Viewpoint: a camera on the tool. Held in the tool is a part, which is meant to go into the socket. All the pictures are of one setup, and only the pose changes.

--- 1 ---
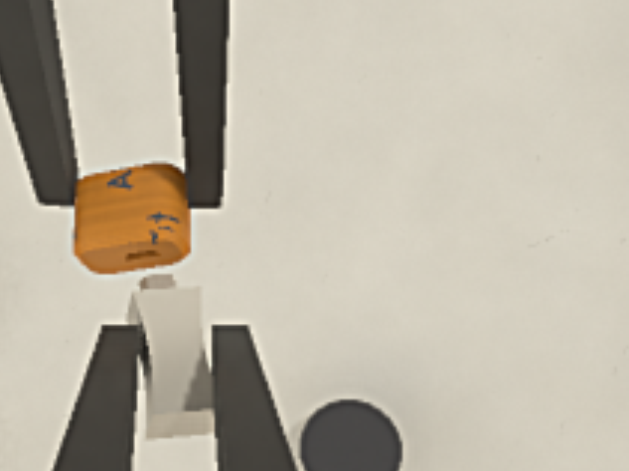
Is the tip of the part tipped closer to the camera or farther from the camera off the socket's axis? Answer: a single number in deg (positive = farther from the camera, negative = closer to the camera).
4

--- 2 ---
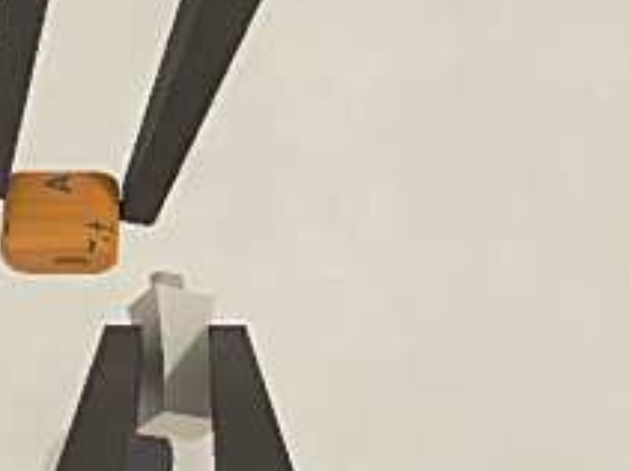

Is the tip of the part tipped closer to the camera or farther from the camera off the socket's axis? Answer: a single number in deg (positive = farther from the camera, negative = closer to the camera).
1

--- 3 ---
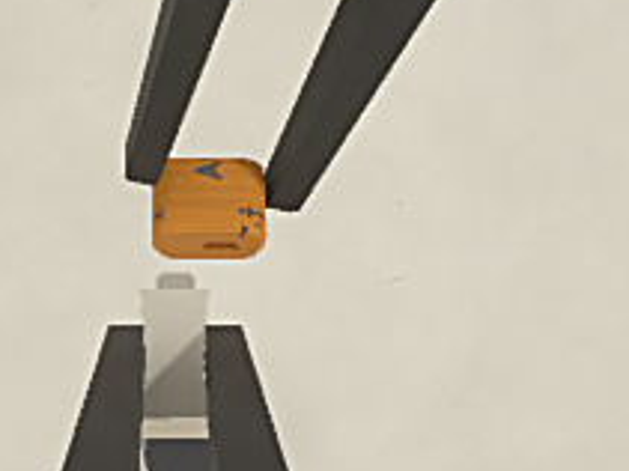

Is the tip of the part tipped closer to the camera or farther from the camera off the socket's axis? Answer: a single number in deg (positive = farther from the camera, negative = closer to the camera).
0

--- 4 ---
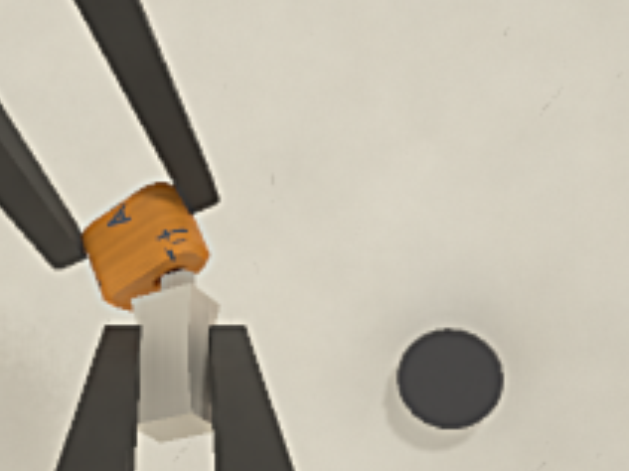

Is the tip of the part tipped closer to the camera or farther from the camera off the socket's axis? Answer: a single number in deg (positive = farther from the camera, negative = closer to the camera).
0

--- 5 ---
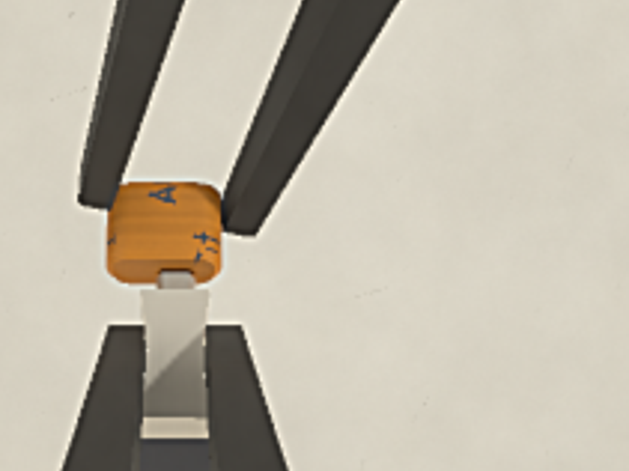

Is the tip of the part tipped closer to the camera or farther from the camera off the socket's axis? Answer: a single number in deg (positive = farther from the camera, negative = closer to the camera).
0
